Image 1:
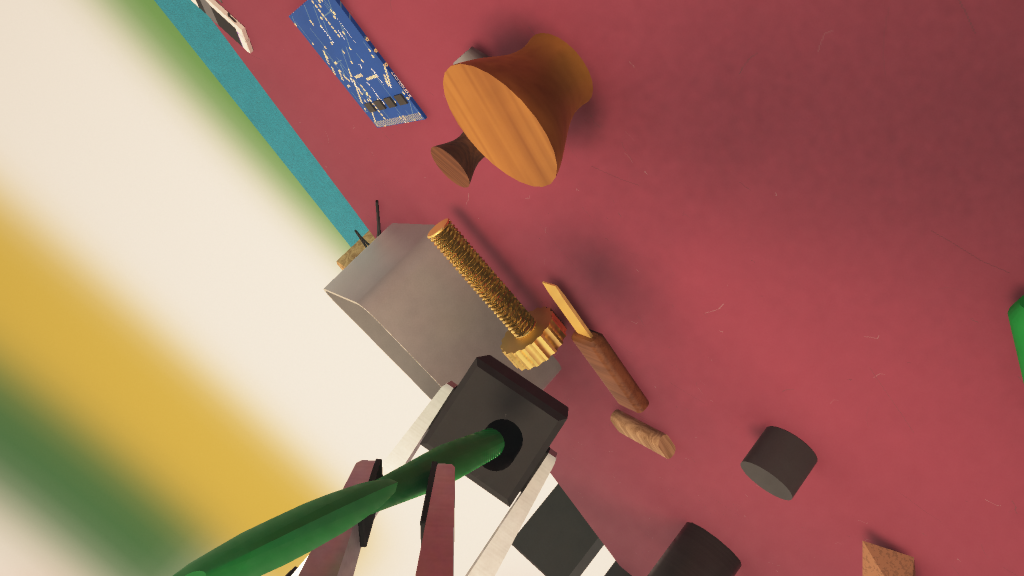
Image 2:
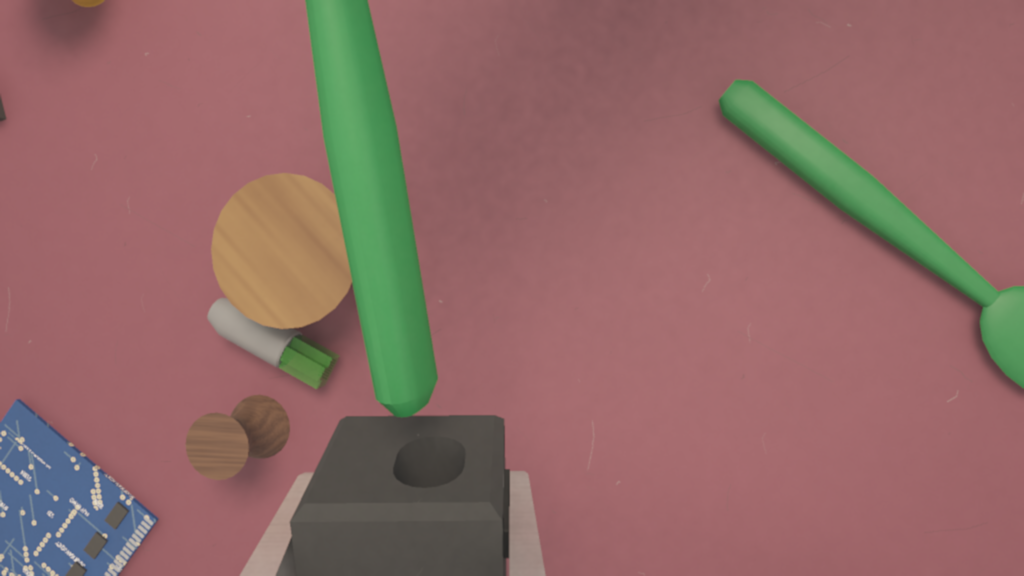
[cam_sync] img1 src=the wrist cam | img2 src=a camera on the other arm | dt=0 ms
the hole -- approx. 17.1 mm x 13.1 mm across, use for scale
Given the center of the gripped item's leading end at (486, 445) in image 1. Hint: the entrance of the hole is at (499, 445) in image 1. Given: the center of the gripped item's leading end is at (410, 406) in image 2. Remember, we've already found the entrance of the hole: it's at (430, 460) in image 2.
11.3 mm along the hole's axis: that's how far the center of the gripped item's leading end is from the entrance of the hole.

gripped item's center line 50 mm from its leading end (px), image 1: (440, 466)
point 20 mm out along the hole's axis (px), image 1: (491, 455)
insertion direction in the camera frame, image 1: [0.09, 0.08, 0.99]
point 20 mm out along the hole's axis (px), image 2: (424, 362)
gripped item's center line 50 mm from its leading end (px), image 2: (359, 126)
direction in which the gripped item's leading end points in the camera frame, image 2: [0.11, 0.94, 0.32]
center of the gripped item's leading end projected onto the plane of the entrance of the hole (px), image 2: (414, 460)
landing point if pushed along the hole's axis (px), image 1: (491, 439)
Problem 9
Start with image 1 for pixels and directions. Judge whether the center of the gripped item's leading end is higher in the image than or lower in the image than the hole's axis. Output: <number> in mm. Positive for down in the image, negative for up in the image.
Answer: -1.7
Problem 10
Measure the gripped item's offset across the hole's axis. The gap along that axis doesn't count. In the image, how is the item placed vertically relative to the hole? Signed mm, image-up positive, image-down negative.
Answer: +1.7 mm
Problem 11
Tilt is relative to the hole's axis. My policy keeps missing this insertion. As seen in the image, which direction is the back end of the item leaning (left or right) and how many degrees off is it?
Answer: Left, 5 degrees
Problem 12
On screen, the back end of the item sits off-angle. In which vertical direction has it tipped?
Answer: Up
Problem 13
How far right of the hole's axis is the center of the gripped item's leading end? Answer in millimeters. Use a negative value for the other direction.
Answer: -2.5
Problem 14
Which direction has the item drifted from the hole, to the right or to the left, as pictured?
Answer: It has drifted to the left.
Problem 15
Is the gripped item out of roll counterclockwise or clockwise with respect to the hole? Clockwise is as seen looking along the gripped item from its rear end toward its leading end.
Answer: clockwise
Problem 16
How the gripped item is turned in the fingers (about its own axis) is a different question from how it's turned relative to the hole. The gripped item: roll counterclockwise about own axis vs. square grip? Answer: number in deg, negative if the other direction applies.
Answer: 30
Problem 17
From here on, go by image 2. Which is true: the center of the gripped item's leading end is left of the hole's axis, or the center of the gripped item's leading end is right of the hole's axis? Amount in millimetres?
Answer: left, 2.9 mm
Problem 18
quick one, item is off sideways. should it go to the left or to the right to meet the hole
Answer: to the right
